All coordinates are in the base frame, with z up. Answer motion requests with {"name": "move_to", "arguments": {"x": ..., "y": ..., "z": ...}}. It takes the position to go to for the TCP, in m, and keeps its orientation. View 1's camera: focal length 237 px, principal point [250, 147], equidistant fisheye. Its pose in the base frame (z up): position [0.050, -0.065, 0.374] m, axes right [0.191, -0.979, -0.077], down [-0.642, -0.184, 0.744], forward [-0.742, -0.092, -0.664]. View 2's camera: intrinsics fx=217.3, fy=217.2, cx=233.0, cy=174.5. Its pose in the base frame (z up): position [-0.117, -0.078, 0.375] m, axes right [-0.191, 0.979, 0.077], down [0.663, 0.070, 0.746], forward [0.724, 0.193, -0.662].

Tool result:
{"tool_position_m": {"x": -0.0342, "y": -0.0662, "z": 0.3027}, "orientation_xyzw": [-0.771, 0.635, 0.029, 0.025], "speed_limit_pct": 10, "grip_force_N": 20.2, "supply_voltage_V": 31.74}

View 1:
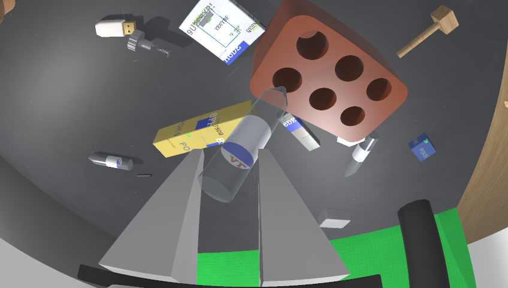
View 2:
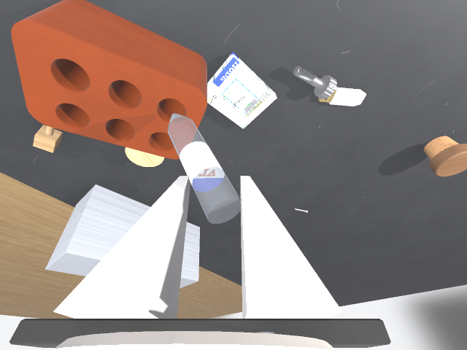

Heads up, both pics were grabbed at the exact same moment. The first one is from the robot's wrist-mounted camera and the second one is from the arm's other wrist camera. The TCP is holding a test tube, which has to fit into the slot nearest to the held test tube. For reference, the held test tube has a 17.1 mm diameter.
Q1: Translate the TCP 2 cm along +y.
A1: {"name": "move_to", "arguments": {"x": -0.0342, "y": -0.0462, "z": 0.3027}}
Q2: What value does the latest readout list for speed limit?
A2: 10%
